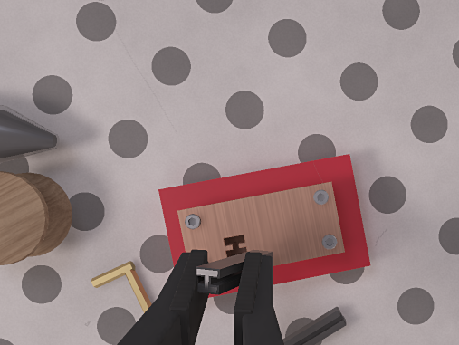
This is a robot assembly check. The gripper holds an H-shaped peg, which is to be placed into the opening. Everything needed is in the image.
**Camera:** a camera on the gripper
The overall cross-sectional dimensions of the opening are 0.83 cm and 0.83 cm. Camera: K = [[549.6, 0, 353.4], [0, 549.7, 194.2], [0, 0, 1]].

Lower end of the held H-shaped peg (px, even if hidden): (263, 260)
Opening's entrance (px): (235, 246)
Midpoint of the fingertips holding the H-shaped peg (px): (227, 273)
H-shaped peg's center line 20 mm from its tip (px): (242, 268)
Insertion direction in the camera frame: [-0.06, -0.03, 1.00]

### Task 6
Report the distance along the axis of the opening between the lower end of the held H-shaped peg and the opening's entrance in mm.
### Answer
Unclear when looking along the axis: probably 0 to 14 mm. A look from the side would help.
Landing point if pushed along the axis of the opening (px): (265, 257)

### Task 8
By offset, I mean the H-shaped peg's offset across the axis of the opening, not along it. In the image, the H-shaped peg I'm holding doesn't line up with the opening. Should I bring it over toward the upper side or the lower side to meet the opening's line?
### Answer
upper

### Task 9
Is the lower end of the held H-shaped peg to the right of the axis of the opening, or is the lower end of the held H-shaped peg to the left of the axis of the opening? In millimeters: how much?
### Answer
12.4 mm right

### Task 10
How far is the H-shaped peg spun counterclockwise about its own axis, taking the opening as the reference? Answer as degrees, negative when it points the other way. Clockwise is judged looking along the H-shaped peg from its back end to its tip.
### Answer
-14

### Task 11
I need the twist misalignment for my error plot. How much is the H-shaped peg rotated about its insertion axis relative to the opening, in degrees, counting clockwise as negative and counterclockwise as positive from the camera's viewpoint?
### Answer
-14°

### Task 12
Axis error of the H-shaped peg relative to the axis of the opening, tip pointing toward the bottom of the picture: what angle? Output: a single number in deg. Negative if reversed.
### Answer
+1

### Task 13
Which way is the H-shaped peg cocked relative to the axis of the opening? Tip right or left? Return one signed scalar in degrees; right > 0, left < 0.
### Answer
+16

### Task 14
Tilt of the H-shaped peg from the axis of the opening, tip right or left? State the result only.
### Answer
Right
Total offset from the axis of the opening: 13.2 mm
